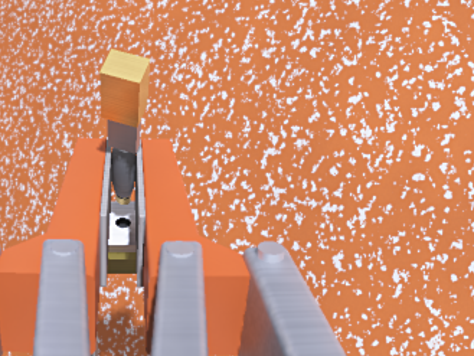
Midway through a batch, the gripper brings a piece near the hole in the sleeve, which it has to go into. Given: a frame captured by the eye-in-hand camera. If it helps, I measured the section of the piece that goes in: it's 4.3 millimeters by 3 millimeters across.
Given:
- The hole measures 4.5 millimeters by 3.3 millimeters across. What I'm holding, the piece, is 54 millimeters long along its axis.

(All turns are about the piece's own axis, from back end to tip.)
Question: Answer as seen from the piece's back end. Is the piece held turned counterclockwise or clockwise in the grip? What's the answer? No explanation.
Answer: clockwise
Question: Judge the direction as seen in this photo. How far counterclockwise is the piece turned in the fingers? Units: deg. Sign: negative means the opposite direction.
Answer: -18
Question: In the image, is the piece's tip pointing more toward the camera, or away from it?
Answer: away
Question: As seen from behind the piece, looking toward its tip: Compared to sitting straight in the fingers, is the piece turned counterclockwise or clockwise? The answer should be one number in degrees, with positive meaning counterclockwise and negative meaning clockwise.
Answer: -18
